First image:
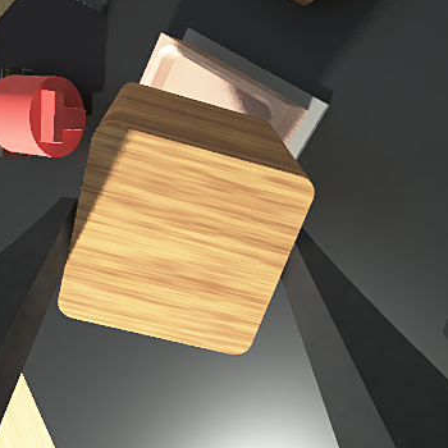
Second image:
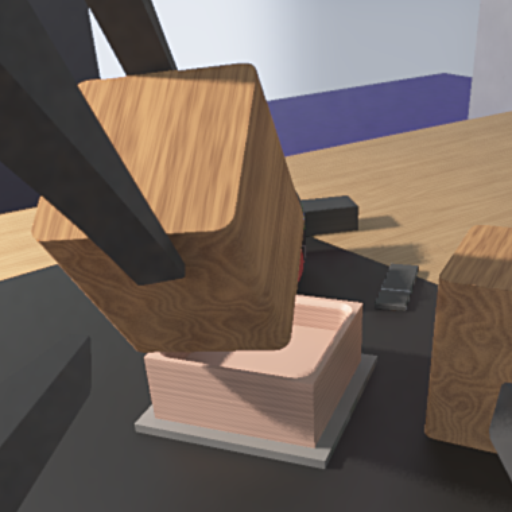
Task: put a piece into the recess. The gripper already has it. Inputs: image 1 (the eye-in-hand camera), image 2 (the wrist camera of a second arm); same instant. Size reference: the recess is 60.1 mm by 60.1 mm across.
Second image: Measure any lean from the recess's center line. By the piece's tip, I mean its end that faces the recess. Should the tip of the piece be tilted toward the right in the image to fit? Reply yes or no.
no

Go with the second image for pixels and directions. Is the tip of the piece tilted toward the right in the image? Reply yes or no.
yes

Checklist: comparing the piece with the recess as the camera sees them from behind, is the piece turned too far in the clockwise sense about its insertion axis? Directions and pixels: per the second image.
No

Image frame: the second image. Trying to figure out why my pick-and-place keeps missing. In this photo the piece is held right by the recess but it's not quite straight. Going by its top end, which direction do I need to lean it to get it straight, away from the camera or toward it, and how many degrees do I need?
Away from the camera, 31°

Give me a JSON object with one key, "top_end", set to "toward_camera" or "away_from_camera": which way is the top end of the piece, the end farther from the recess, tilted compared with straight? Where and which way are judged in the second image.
{"top_end": "toward_camera"}

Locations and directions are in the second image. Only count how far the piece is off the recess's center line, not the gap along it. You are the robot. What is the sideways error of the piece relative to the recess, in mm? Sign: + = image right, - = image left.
-14 mm

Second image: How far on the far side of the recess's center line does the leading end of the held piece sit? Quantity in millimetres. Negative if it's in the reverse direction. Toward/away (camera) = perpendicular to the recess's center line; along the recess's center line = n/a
-14

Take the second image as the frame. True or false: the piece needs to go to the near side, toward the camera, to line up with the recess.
False

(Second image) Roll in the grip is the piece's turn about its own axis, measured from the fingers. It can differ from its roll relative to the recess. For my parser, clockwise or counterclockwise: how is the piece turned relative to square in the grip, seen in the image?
clockwise

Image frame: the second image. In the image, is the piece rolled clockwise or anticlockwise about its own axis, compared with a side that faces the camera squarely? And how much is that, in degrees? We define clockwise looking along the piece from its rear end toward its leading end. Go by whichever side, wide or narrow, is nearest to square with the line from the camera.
Clockwise, 32 degrees
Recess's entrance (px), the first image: (185, 139)
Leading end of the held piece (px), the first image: (179, 175)
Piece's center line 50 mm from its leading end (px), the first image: (179, 227)
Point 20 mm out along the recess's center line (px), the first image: (162, 137)
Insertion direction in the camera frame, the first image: [0.50, -0.15, 0.85]
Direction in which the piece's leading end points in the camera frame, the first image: [0.00, -0.44, 0.90]
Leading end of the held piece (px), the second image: (219, 280)
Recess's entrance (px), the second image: (259, 328)
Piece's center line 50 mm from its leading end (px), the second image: (168, 188)
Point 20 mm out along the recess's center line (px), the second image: (256, 283)
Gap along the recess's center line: 29 mm
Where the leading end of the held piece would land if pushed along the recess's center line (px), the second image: (226, 348)
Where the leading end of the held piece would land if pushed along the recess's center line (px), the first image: (211, 173)
